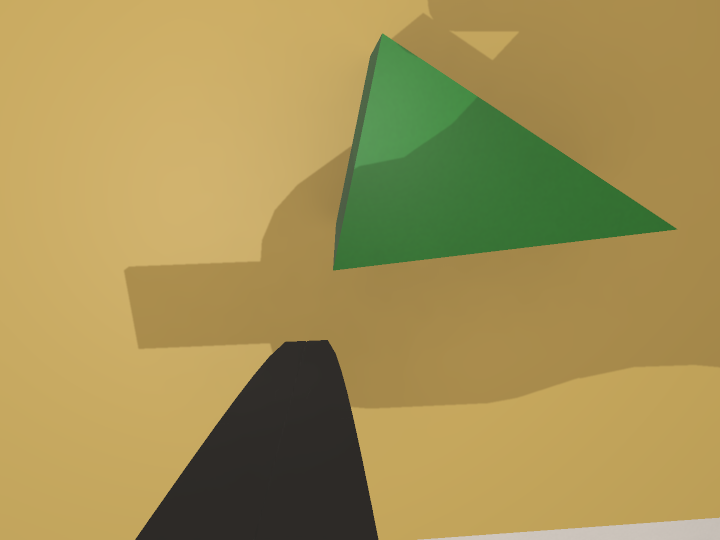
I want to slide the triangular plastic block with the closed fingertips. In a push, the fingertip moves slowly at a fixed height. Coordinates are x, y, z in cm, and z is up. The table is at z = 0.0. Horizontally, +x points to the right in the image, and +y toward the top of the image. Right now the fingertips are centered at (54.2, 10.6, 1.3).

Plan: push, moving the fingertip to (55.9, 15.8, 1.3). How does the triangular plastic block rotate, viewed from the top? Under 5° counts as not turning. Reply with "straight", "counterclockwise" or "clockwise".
clockwise
